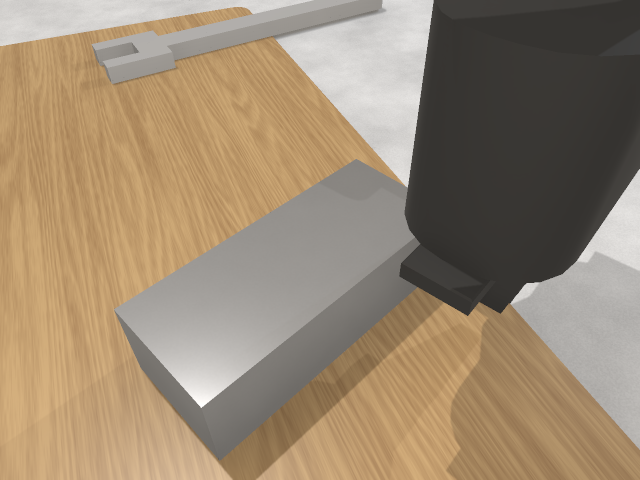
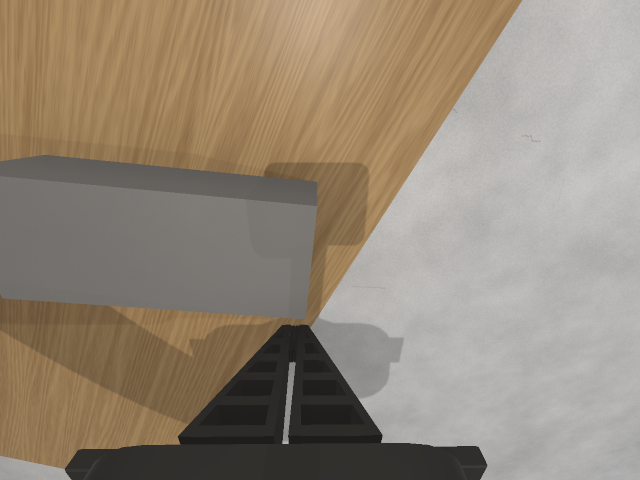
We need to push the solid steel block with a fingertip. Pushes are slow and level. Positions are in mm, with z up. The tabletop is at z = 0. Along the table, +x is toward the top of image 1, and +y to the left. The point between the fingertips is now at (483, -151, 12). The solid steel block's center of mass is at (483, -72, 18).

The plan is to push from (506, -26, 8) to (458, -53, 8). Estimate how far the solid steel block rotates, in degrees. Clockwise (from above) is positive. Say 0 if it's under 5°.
-33
